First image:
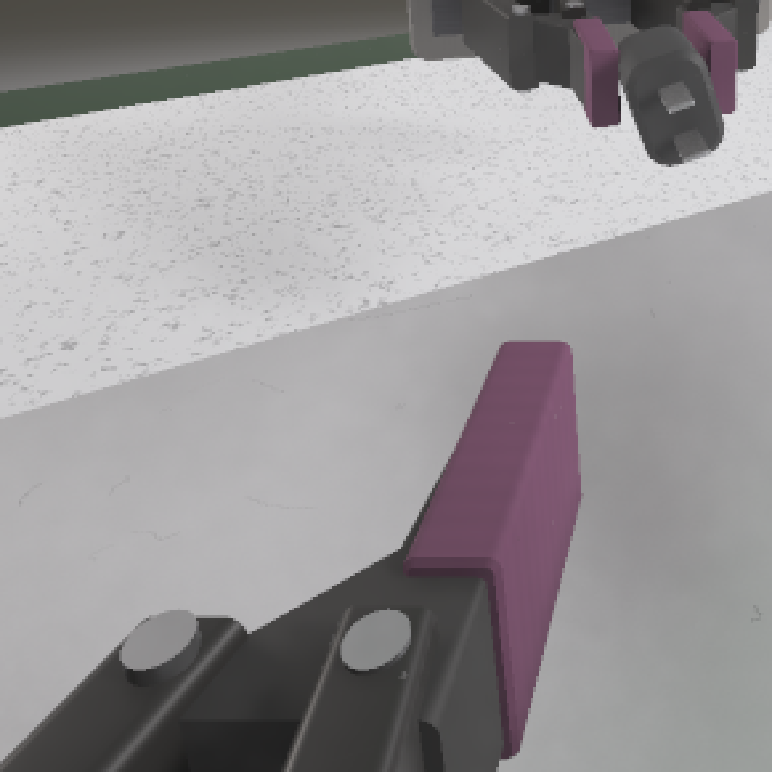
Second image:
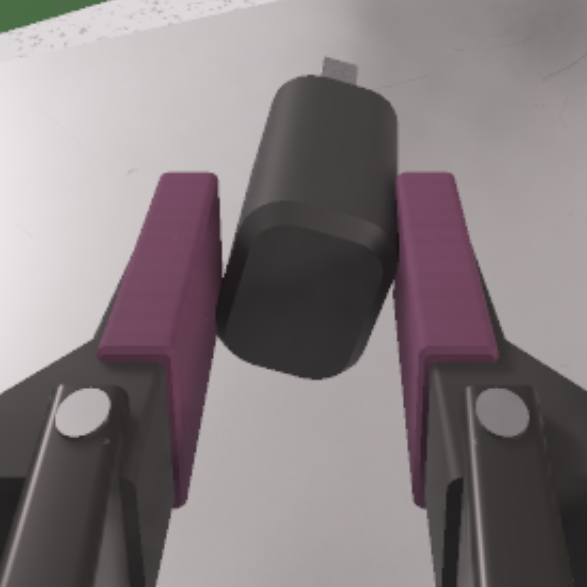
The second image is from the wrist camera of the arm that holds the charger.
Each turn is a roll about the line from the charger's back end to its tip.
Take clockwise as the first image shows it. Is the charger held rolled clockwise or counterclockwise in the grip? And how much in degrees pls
counterclockwise, 16°
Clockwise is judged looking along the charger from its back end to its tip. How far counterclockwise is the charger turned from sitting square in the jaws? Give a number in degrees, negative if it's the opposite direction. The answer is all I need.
-16
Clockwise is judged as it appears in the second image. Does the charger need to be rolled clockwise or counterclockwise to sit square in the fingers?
counterclockwise
